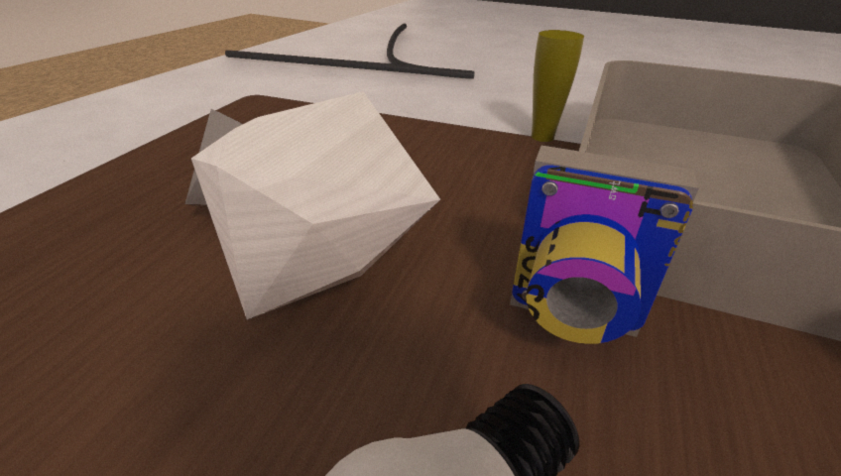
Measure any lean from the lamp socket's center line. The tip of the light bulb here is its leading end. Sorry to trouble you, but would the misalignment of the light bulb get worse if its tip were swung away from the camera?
Yes
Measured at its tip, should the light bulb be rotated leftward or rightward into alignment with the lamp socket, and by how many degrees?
Leftward, 30°
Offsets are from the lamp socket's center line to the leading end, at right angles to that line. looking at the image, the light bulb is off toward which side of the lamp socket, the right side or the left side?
the left side
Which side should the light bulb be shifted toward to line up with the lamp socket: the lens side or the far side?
the far side
